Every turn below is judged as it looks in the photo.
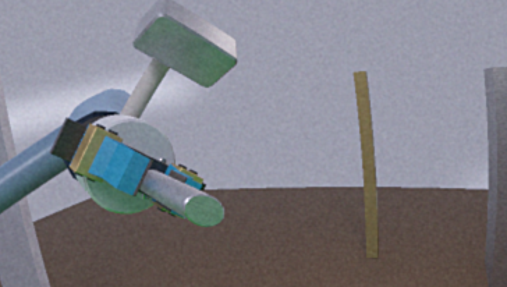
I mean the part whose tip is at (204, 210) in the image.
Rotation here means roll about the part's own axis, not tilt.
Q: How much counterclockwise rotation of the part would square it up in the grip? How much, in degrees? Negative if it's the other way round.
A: -4
